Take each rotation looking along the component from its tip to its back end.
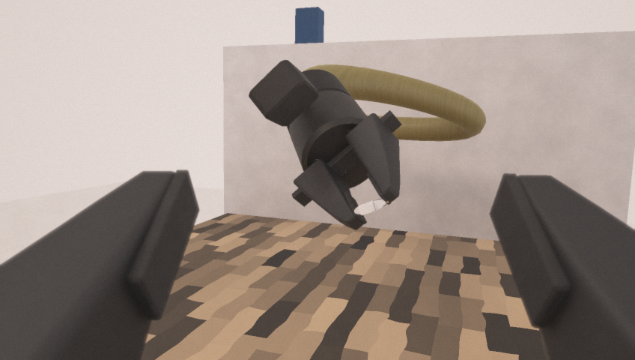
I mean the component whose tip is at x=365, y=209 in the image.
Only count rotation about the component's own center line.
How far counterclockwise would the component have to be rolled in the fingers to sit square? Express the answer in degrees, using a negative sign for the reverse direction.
23
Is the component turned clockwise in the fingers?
yes
